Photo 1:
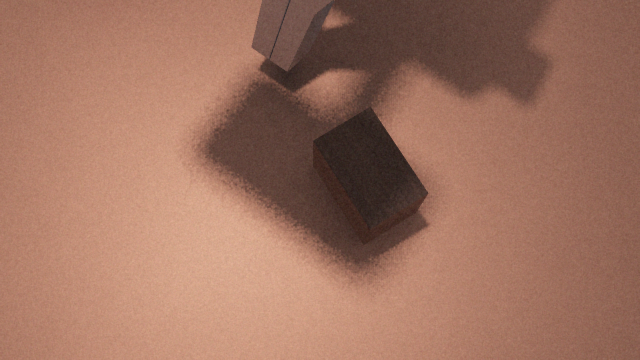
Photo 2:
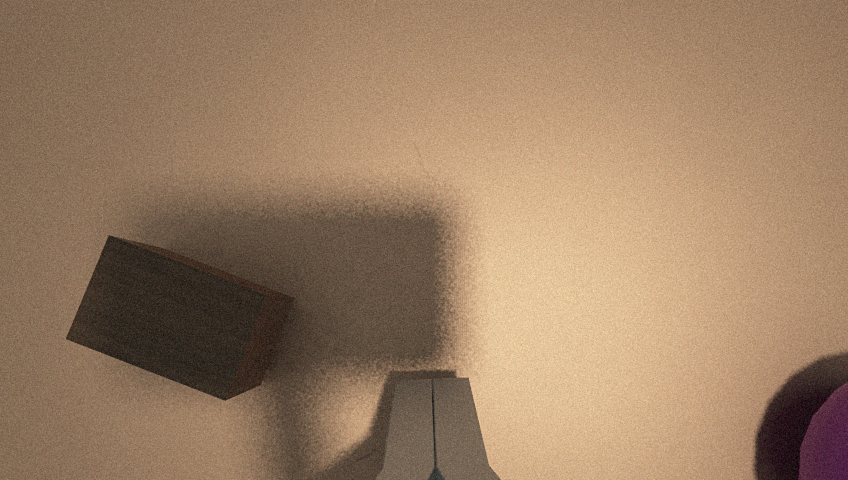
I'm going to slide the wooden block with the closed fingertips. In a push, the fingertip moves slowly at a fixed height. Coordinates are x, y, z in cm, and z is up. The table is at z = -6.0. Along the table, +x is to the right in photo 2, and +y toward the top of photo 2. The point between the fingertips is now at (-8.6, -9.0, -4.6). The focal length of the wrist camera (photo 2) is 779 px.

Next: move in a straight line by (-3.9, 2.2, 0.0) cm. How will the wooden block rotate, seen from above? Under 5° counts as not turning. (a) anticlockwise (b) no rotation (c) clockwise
a

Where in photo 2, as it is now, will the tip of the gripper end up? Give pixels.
(264, 313)

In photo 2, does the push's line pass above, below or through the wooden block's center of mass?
Above it

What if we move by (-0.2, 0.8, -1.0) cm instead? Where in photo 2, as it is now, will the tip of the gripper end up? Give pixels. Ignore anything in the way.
(424, 367)

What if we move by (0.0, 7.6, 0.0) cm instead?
(432, 85)

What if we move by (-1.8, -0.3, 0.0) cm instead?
(355, 418)
